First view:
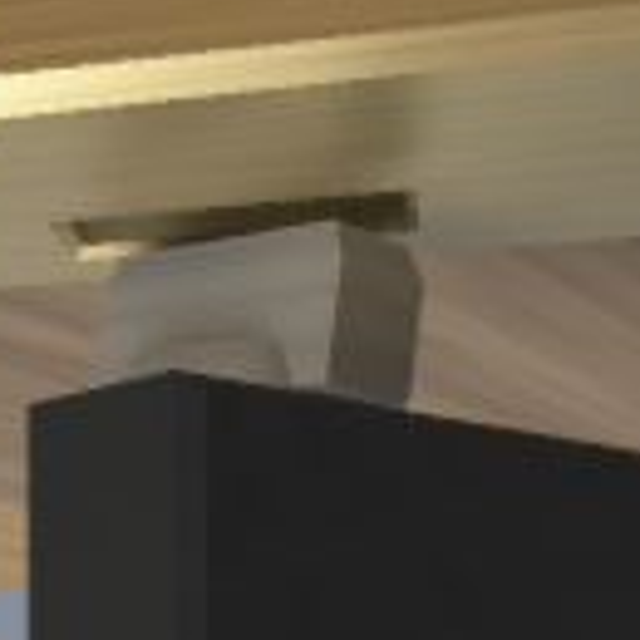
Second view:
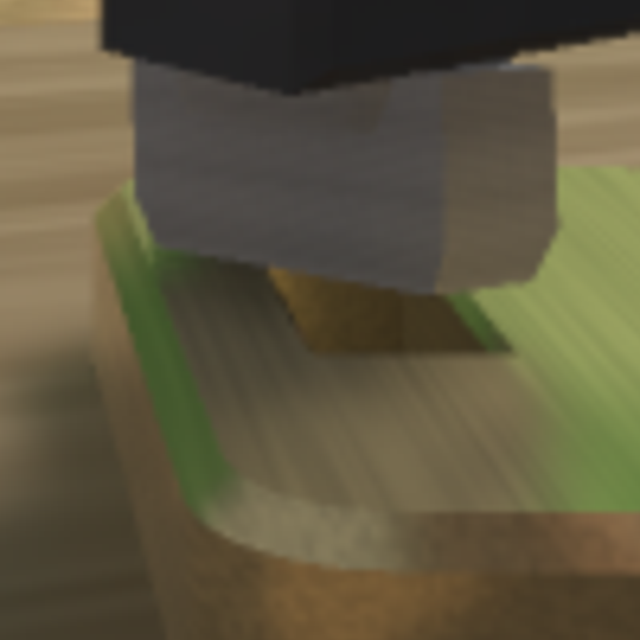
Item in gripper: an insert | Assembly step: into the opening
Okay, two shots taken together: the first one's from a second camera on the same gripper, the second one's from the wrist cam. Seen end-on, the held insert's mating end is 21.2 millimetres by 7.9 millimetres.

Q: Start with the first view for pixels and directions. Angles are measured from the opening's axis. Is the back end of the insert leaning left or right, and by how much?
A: Left, 7°
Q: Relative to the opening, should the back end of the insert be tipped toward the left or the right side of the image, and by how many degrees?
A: Toward the right side, 7 degrees
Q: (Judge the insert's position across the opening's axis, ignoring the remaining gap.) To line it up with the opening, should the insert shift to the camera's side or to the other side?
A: the camera's side
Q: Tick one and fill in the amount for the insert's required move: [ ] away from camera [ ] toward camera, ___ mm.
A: Toward camera, 1.5 mm
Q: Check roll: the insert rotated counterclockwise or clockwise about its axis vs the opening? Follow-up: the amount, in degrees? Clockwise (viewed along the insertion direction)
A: 36° counterclockwise
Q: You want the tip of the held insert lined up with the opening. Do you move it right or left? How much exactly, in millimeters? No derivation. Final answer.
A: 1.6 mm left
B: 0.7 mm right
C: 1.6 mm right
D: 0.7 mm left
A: A
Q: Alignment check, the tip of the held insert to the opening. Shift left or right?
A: left
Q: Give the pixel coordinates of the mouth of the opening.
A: x=234, y=227
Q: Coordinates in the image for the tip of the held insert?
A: x=259, y=251
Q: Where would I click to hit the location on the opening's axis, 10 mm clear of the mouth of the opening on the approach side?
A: x=234, y=380
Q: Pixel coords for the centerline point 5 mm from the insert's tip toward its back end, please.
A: x=250, y=327
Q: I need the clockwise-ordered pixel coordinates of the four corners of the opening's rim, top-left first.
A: x=59, y=224, x=402, y=193, x=408, y=229, x=84, y=256
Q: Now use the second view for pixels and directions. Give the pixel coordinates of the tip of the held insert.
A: x=336, y=263
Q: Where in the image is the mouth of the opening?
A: x=364, y=281
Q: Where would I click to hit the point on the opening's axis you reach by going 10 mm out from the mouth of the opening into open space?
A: x=364, y=82
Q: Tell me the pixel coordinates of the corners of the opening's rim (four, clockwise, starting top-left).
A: x=251, y=225, x=402, y=225, x=498, y=348, x=320, y=348
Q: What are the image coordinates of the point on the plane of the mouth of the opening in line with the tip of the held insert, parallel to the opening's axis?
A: x=336, y=290
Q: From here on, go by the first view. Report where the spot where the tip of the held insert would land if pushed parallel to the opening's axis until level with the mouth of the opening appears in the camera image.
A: x=259, y=232
